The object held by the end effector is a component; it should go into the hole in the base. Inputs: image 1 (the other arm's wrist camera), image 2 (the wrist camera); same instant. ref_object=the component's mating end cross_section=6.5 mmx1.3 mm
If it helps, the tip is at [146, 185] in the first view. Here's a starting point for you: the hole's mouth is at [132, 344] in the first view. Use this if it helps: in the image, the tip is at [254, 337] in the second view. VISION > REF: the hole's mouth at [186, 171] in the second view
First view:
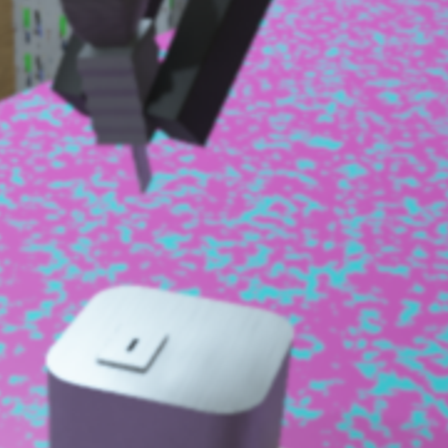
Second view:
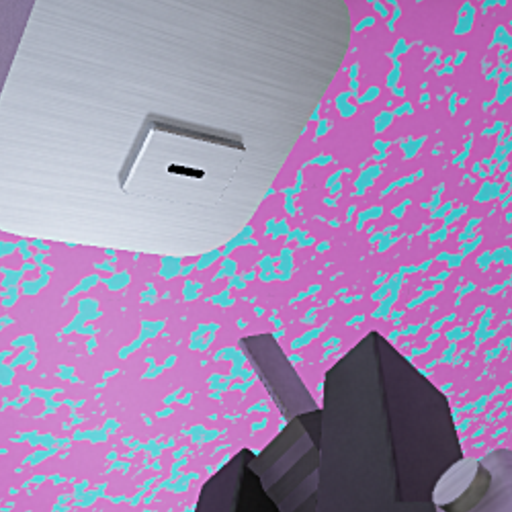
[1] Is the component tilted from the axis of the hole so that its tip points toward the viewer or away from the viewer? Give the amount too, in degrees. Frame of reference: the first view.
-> Away, 10°
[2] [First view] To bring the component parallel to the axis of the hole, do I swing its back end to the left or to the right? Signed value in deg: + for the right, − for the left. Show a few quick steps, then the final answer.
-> Tip at [146, 185]
30 mm back along its center line: [120, 63]
If it were straight, that would be at [150, 51]
The difference has a component of 29.8 px to the left
At about 4.78 px/mm, that's 29.8 / 4.78 = 6.2 mm
Its back end leans asin(6.2 / 30) = 12° that way, so its tip points to the right
Answer: 12
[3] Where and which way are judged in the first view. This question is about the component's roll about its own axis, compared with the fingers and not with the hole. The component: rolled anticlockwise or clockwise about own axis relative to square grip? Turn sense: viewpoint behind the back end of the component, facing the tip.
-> Anticlockwise
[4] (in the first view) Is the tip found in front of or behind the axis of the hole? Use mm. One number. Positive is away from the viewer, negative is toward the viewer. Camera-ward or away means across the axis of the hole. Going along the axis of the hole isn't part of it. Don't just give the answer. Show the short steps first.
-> The first view: tip at [146, 185], hole at [132, 344]
The second view: tip at [254, 337], hole at [186, 171]
Let g be the gap along the axis, d the offset away from the first view's camera, and s the offset to the right in the first view
s ≈ 2.1 mm
In the first view it looks 36.0 mm out along the axis: 0.86 g + 0.52 d = 36.0
In the second view it looks -3.7 mm across the axis (right is positive): -0.85 d + 0.53 s = -3.7
Solving: g = 38.4 mm, d = 5.7 mm
Answer: 5.7
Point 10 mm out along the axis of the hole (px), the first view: [133, 308]
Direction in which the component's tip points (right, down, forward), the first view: [0.20, 0.70, 0.68]
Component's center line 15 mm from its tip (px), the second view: [310, 426]
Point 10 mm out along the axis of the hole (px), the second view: [210, 211]
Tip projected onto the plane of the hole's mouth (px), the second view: [154, 163]
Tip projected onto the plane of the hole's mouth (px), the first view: [141, 333]
